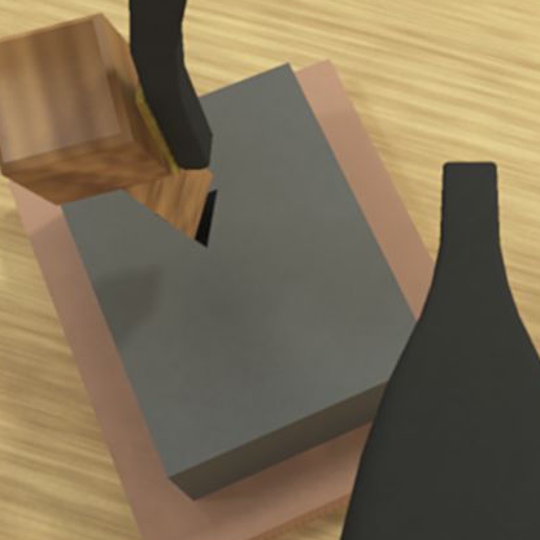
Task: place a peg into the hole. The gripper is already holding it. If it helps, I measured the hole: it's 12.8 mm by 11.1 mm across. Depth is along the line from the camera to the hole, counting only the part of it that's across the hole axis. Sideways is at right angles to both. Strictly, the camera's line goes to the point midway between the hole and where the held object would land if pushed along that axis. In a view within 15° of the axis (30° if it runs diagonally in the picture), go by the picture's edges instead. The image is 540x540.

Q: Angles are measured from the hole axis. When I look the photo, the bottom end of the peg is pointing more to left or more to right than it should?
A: right

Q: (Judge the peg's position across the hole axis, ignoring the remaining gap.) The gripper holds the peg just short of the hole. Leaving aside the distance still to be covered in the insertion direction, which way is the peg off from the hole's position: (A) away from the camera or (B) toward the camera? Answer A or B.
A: B

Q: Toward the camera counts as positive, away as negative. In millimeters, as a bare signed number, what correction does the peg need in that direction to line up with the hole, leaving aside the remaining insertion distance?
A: -4.6

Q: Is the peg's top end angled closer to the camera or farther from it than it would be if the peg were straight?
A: It's angled closer to the camera.

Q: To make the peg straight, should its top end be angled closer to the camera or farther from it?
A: It should be angled farther from the camera.

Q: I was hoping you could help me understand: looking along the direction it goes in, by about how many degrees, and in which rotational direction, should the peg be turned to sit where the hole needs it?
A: 11° counterclockwise

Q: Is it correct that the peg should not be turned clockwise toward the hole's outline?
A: Yes
